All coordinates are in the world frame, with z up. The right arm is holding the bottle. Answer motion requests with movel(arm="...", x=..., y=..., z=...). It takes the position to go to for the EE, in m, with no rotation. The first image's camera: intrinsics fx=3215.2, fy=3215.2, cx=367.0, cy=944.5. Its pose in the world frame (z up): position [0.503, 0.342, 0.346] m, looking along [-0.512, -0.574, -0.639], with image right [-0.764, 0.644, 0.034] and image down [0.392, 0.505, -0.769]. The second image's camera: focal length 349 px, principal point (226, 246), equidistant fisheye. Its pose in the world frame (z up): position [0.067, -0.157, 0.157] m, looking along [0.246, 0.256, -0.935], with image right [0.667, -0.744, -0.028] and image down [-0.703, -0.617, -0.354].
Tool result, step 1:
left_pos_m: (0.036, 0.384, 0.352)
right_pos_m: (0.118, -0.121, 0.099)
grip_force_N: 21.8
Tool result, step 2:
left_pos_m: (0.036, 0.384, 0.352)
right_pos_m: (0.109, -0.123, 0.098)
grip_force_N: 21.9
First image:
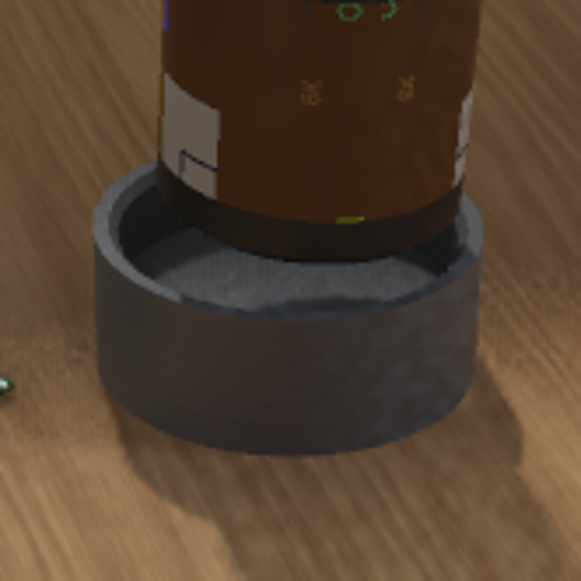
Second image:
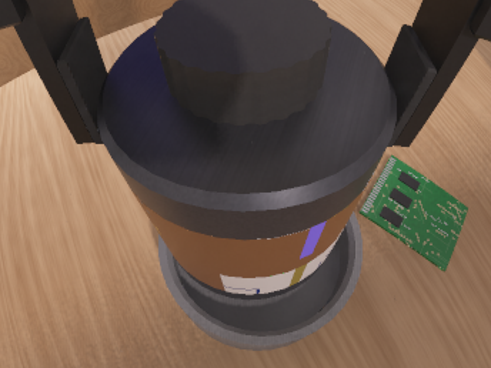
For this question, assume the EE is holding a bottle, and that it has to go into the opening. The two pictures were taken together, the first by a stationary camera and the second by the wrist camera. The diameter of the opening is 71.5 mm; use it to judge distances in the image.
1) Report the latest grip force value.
21.9 N

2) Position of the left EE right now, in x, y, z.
(0.036, 0.384, 0.352)

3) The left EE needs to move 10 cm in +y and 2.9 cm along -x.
movel(arm="left", x=0.007, y=0.484, z=0.352)
